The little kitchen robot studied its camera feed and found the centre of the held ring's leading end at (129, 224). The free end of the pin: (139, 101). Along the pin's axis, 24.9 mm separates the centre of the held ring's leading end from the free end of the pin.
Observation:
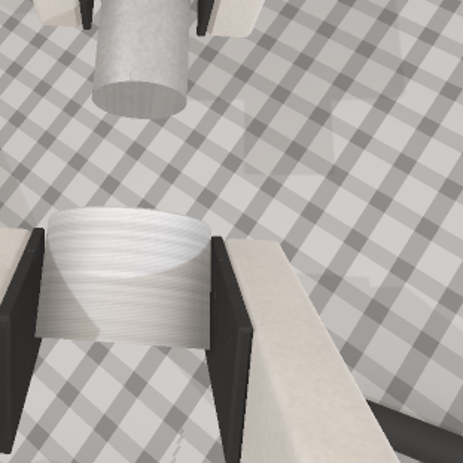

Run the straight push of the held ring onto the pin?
Yes. It's lined up and straight, so guide it straight on.
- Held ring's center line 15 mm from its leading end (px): (124, 308)
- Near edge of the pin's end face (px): (140, 81)
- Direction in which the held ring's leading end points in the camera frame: [0.07, -0.93, 0.35]
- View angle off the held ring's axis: 79°
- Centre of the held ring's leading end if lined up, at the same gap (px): (130, 224)
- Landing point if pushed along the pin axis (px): (137, 101)
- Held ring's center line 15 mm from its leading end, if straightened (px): (123, 308)
